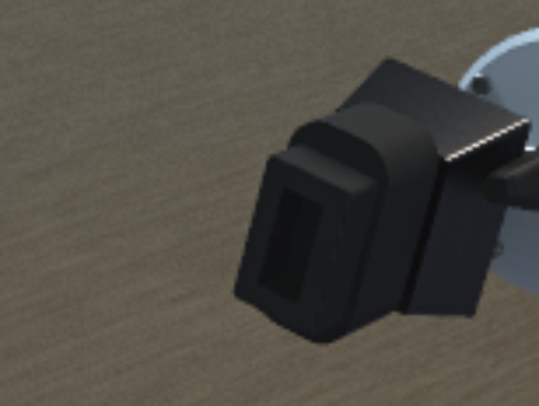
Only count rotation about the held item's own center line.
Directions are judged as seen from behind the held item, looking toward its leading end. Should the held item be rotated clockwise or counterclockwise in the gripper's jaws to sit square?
clockwise
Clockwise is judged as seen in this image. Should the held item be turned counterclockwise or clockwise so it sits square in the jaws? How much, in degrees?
counterclockwise, 25°
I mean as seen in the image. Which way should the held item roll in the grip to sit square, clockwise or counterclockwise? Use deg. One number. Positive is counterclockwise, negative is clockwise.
25
